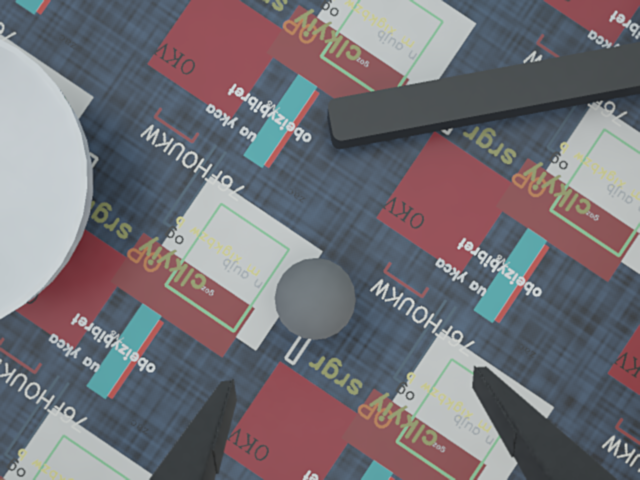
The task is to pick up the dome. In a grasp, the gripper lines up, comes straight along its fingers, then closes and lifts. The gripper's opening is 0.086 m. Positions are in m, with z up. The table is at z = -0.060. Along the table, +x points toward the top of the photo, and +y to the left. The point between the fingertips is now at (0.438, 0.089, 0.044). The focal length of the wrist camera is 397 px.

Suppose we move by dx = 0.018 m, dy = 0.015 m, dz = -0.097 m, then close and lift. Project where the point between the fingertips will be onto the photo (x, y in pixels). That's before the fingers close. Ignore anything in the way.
(314, 298)

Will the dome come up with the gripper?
Yes.

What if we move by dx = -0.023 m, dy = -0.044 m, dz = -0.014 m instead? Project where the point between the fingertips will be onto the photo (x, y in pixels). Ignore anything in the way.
(462, 430)

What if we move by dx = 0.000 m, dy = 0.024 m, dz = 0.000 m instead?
(289, 383)

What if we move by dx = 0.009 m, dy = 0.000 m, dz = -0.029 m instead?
(348, 339)

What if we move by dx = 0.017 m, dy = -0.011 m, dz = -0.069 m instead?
(363, 306)

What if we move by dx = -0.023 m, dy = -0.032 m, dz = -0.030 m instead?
(422, 411)

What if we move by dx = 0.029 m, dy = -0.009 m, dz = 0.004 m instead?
(381, 304)

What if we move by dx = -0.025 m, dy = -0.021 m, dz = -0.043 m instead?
(390, 404)

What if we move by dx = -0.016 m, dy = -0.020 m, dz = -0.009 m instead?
(403, 415)
